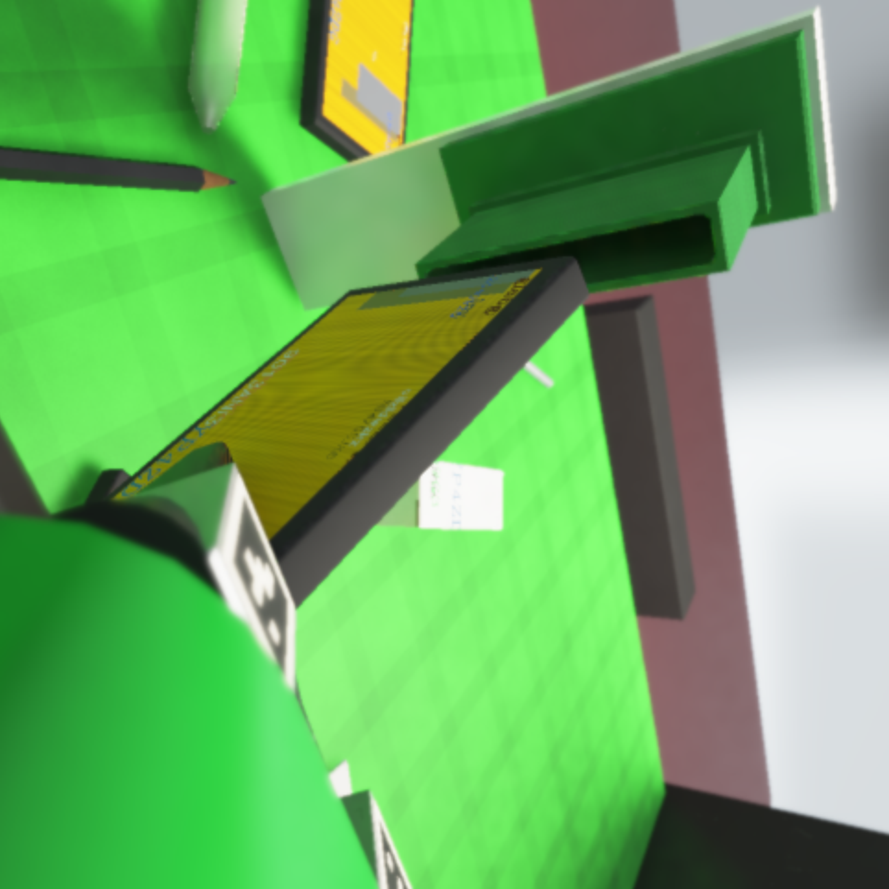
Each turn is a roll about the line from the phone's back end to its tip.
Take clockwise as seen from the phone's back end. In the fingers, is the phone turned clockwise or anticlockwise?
Anticlockwise
